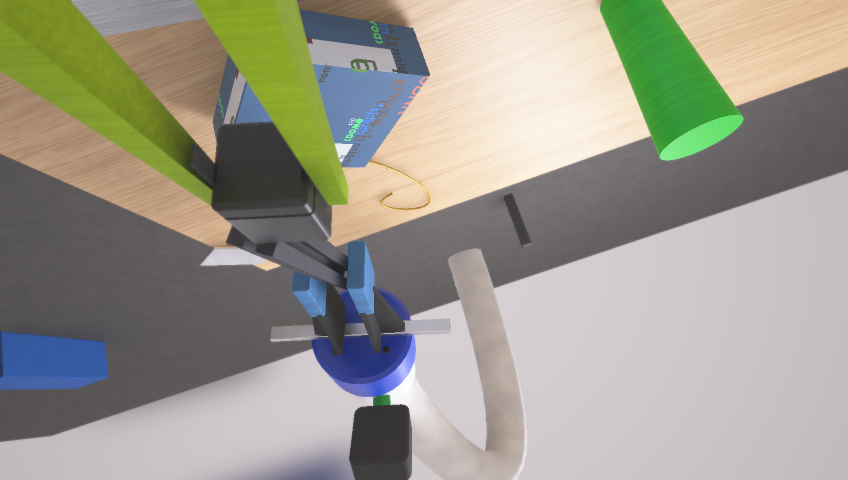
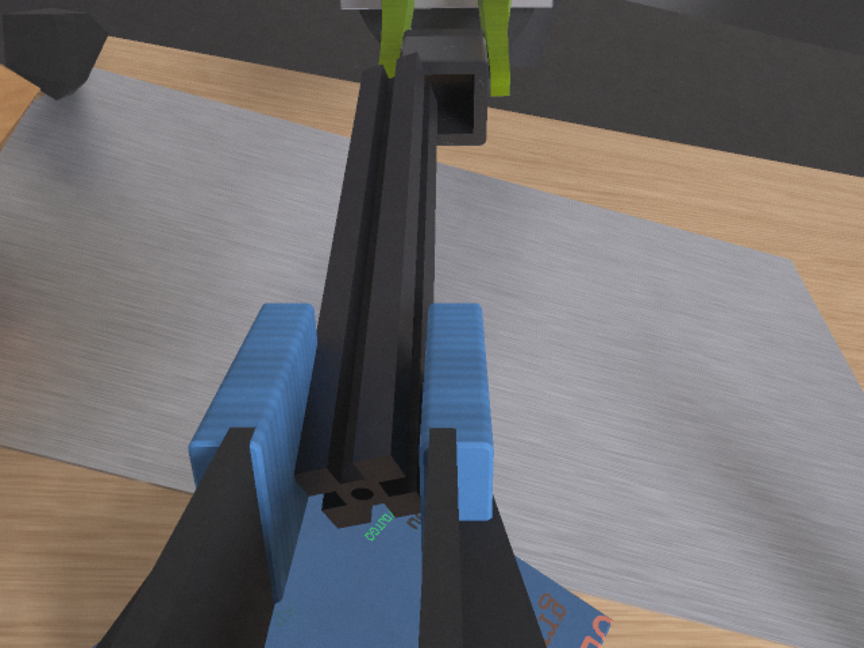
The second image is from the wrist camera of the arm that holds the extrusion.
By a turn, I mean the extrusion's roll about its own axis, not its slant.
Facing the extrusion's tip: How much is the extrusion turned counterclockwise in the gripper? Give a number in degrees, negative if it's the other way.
-20
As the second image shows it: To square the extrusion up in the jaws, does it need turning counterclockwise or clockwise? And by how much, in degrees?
clockwise, 20°
